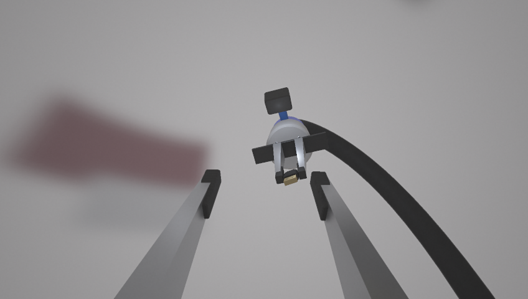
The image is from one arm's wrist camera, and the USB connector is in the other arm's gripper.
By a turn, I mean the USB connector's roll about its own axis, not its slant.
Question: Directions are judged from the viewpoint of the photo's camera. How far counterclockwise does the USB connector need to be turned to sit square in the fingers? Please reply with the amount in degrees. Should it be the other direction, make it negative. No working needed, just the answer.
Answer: -8
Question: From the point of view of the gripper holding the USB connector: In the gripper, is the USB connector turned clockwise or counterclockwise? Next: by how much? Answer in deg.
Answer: 8 degrees clockwise
